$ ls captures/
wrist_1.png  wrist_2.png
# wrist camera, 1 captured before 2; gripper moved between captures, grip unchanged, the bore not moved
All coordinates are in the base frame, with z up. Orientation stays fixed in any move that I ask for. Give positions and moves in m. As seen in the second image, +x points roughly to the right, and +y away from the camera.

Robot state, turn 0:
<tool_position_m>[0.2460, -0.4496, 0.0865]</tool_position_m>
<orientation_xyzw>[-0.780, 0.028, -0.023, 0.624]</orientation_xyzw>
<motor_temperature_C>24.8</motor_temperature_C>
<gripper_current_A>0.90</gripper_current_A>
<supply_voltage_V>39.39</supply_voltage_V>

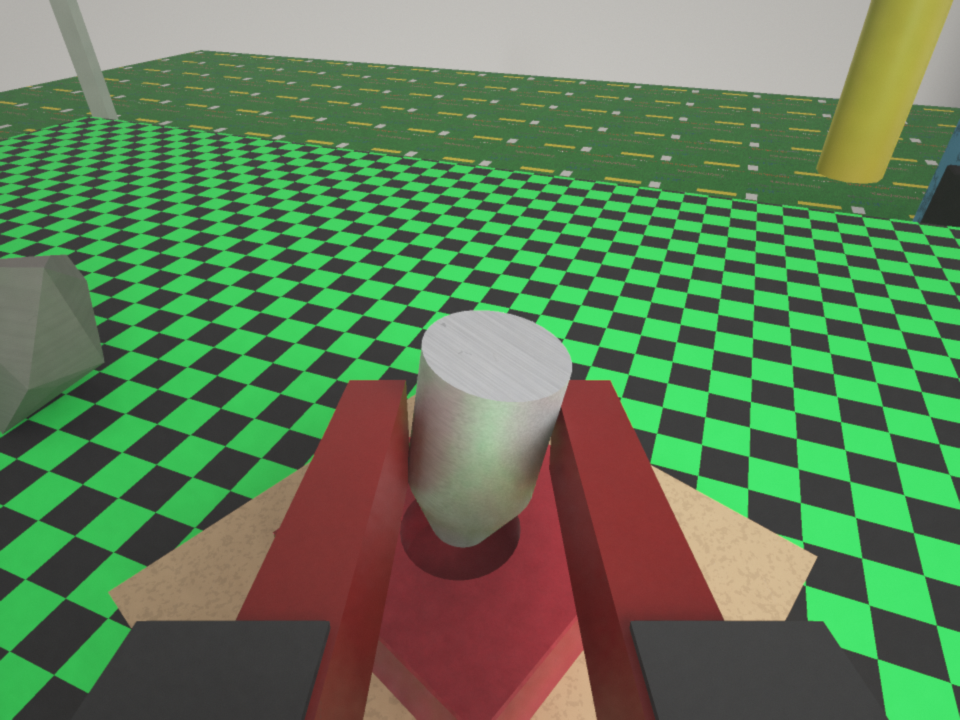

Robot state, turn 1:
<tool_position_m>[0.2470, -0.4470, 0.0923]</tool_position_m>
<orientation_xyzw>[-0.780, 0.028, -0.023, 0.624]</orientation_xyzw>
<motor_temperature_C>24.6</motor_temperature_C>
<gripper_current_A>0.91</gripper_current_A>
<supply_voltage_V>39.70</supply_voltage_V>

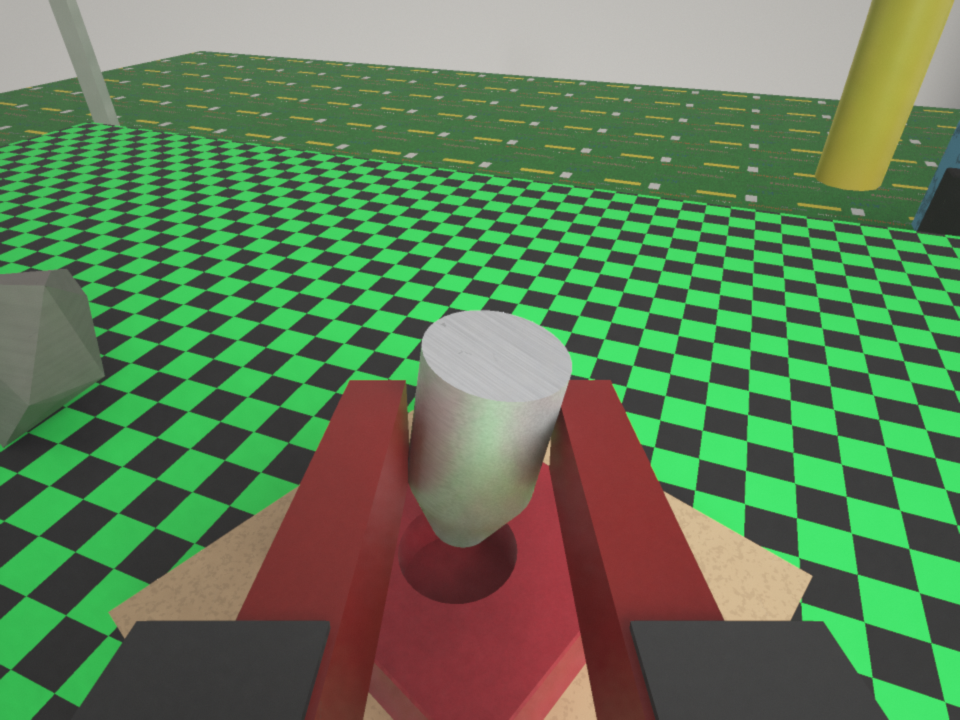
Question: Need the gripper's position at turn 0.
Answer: [0.2460, -0.4496, 0.0865]
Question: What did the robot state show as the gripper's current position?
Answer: [0.2470, -0.4470, 0.0923]
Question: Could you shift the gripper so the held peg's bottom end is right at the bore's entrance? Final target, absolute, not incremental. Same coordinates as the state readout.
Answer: [0.2461, -0.4482, 0.0827]
